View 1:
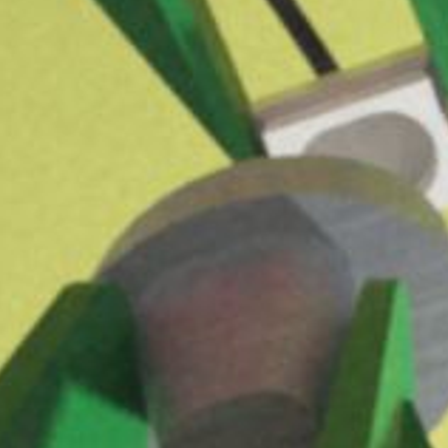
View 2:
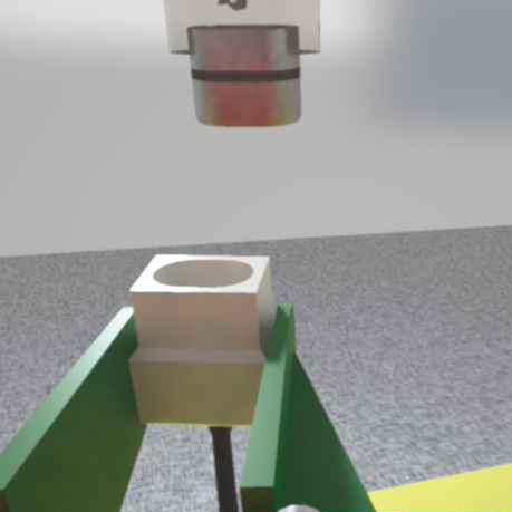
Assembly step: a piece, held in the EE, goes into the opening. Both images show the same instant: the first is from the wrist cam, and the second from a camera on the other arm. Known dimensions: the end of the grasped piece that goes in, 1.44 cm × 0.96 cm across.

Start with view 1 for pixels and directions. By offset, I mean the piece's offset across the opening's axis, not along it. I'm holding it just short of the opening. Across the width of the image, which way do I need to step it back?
To the right.
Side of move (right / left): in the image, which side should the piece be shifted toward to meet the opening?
Right
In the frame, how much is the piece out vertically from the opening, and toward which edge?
2 mm, toward the bottom edge
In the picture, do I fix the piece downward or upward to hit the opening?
Fix it upward in the picture.
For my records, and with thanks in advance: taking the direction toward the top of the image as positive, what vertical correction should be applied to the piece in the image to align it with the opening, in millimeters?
+2 mm
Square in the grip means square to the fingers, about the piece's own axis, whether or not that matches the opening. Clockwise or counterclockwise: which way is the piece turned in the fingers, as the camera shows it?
counterclockwise
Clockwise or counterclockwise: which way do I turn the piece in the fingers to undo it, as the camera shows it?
clockwise
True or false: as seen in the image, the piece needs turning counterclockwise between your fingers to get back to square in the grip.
False
